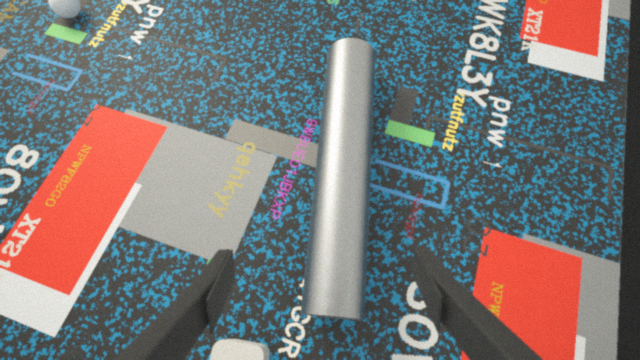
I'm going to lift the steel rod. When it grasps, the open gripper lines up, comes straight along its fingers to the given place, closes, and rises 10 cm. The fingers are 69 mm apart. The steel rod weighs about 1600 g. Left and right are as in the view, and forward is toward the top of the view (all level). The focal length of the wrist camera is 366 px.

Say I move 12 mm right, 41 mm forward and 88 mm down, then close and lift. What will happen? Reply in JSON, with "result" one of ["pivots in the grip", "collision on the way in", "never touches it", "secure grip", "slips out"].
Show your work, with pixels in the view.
Open fingertips: [288, 222] and [394, 221]
Their height above the table: 11 mm
Way in: clear.
The fingers overlap it by 38 mm from their tips.
Width at the pads: 38 mm
Once gripped, the pads press on it about 5° from head-on.
Weight: about 1600 g
Center of mass: [343, 167]
That's more twist than the pads can resist.
Answer: {"result": "pivots in the grip"}

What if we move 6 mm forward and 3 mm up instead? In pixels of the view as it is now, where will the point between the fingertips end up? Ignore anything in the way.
[323, 244]

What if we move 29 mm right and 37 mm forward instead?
[392, 173]

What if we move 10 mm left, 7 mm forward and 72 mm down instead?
[306, 272]

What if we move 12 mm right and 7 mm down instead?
[354, 265]
